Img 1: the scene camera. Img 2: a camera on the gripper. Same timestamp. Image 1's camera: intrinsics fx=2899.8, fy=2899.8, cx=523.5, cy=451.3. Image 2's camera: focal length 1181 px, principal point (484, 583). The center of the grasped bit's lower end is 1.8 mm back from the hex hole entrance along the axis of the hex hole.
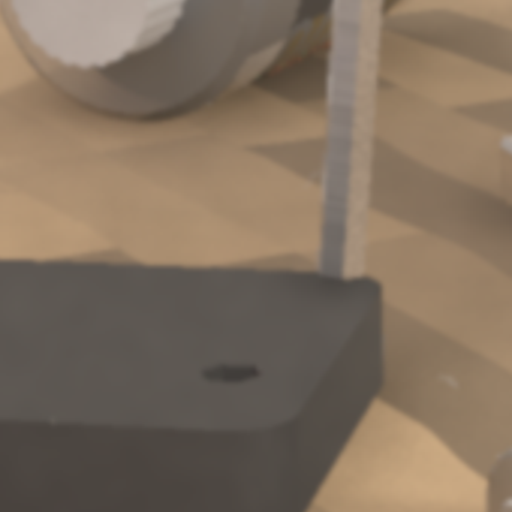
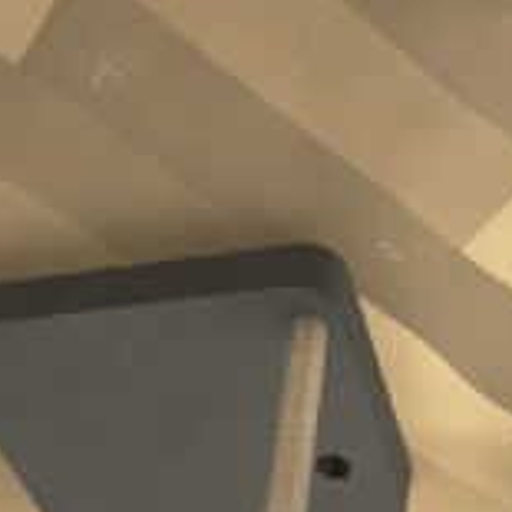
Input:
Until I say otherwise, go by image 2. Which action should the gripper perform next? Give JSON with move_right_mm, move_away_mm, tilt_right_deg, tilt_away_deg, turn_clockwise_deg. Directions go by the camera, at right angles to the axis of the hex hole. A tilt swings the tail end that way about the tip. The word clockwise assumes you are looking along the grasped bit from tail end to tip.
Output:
{"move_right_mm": 8.8, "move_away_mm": 28.5, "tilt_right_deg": -4, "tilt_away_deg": 3, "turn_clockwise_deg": -11}
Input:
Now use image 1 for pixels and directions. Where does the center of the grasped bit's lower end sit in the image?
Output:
(340, 274)
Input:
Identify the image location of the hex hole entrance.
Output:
(230, 372)
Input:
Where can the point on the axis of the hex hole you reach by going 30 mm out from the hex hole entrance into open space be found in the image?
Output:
(218, 86)
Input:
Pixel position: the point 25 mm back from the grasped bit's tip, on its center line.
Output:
(354, 55)
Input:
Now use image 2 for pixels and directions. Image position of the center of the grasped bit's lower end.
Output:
(308, 329)
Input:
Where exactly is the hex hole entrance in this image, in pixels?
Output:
(333, 468)
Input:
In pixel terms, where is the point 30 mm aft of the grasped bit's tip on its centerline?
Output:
(289, 465)
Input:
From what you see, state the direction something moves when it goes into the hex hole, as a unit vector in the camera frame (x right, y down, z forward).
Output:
[0.07, -0.75, 0.65]
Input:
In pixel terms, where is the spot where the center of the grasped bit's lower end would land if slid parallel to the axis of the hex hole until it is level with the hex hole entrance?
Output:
(310, 321)
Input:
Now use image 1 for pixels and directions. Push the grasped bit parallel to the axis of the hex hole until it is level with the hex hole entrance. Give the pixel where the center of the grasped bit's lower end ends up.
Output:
(340, 289)
